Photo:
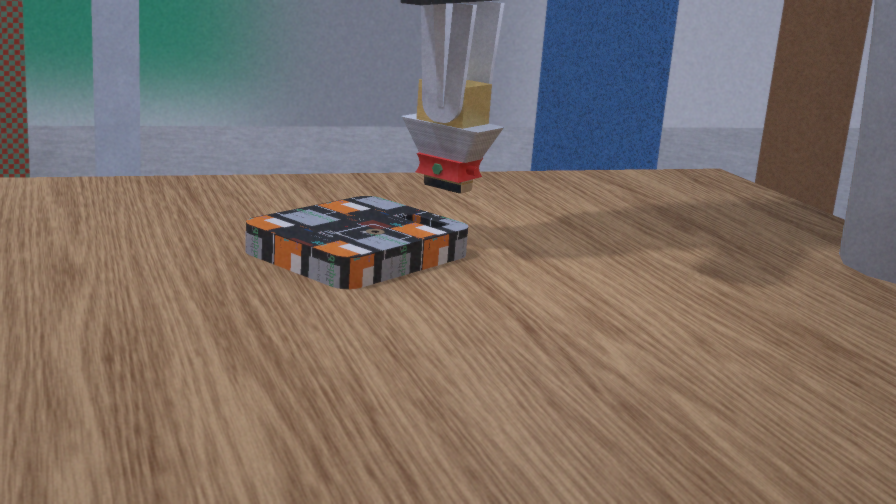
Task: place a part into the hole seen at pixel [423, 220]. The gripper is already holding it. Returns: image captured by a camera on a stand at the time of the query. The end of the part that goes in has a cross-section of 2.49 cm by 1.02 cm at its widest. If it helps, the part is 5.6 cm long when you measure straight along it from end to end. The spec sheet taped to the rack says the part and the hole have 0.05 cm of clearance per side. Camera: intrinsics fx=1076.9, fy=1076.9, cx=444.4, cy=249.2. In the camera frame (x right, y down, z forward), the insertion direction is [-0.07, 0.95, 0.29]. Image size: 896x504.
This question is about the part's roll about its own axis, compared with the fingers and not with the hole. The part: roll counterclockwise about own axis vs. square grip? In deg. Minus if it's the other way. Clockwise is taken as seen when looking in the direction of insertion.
-8
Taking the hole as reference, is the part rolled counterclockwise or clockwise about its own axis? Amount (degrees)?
Counterclockwise, 4 deg
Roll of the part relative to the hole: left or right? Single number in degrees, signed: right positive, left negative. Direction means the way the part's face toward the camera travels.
+4
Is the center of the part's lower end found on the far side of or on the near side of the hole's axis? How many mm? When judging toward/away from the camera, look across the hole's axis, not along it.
Far side, 16.4 mm
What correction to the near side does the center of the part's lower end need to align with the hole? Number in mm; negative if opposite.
+16.4
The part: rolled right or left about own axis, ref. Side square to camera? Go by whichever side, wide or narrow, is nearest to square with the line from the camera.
Left
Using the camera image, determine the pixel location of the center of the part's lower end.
(447, 187)
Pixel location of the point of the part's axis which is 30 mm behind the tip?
(451, 131)
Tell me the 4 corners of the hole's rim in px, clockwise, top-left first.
(398, 216), (412, 212), (449, 224), (435, 227)
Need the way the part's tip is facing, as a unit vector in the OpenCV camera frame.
[-0.07, 0.95, 0.29]
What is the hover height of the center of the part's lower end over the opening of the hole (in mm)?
14.0 mm
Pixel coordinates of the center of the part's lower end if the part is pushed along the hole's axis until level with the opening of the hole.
(445, 213)
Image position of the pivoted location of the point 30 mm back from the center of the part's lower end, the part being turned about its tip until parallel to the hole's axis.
(451, 131)
